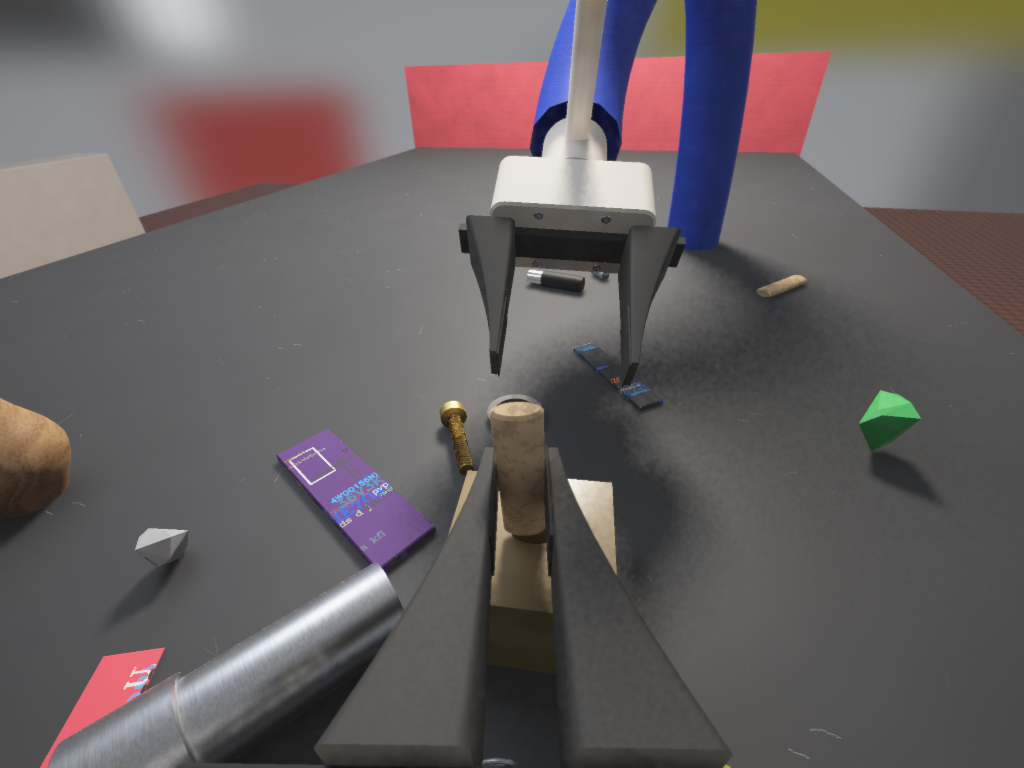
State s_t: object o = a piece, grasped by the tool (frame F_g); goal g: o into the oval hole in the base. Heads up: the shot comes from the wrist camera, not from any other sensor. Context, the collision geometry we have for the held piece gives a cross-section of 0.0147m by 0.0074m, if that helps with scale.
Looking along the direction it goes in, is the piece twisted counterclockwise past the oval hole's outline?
Yes.
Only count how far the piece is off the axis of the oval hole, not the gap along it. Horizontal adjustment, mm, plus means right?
2.7 mm
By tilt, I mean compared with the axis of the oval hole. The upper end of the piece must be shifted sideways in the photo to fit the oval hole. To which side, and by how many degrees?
Right, 2°
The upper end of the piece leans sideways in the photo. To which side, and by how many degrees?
Left, 2°
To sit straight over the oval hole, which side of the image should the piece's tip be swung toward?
Left
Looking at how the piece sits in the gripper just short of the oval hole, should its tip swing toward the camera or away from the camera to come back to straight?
Its tip should swing 5° toward the camera.
